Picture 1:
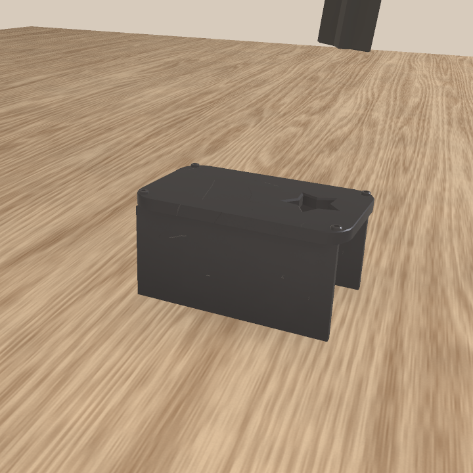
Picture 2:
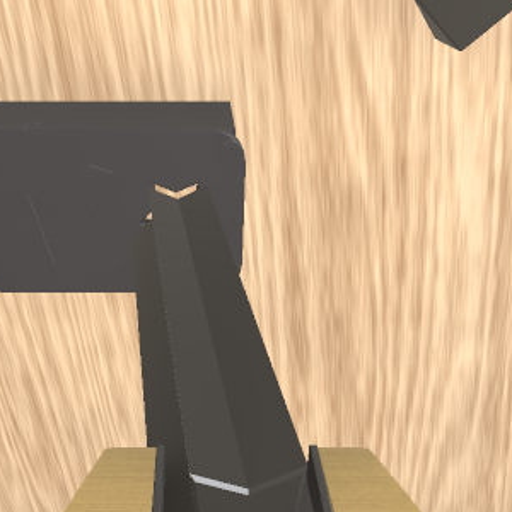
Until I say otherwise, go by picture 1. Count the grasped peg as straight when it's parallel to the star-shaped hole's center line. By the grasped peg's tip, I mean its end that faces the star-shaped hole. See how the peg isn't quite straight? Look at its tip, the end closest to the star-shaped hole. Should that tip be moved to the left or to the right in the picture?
Right

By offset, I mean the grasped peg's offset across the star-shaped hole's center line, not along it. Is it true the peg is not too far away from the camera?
No

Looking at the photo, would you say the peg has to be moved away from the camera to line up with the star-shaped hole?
No

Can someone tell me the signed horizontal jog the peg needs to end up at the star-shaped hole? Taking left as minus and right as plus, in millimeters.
-8.3 mm

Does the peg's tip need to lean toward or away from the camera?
It needs to lean toward the camera.

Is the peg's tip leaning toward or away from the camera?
It's leaning away from the camera.
